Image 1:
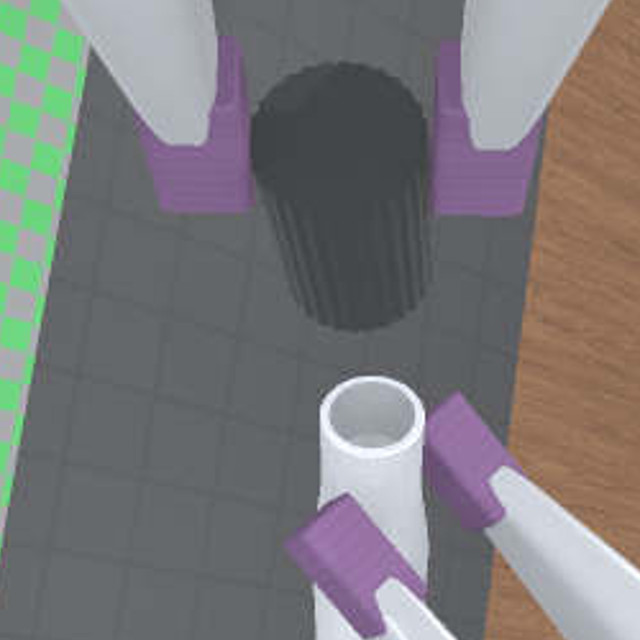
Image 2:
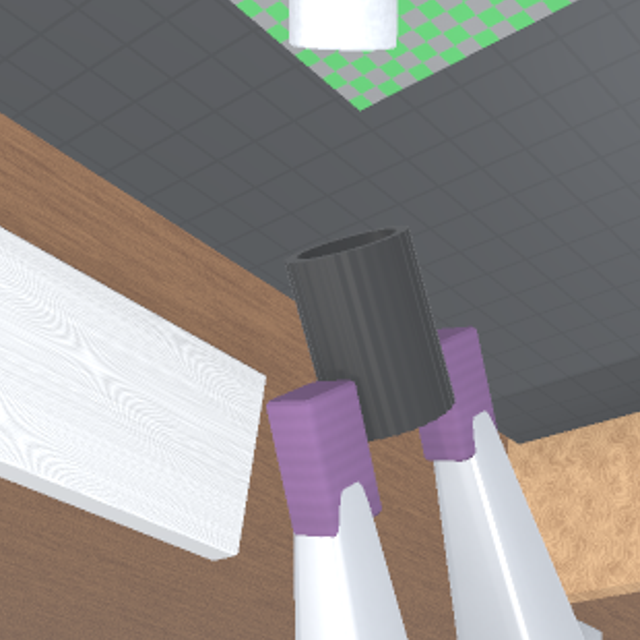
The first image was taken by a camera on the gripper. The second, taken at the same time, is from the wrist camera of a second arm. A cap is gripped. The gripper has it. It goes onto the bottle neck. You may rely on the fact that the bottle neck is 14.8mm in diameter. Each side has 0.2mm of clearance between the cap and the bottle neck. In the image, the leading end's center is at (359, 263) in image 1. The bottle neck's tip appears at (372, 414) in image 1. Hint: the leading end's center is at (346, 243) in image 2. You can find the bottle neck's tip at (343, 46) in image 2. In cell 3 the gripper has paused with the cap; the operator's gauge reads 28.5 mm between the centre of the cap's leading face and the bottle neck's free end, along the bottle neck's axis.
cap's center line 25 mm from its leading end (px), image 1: (338, 146)
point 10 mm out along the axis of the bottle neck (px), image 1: (372, 367)
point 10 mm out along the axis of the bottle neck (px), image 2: (342, 118)
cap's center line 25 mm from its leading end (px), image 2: (391, 405)
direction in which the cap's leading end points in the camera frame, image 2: [-0.25, -0.96, -0.10]
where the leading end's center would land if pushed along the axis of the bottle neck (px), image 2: (349, 45)
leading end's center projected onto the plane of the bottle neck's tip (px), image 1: (358, 411)
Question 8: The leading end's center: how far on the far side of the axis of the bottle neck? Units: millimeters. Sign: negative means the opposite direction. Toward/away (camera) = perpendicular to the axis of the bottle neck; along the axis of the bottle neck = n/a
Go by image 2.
1.7
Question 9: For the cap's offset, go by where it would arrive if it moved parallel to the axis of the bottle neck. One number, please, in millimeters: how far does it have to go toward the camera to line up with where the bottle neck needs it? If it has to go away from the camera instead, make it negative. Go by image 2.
+1.7 mm
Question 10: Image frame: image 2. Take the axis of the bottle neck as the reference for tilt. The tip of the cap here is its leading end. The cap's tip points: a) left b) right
a
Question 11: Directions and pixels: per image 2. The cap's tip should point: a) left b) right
b
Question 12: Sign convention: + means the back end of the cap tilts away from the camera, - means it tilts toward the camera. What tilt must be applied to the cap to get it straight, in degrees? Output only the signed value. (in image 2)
+8
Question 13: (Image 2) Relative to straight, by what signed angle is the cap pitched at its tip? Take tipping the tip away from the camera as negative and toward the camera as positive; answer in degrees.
-8°
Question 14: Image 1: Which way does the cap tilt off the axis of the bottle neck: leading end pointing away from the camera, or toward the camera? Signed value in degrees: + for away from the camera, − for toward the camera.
17
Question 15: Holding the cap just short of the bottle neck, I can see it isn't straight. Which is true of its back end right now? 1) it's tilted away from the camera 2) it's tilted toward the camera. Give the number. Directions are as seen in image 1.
2
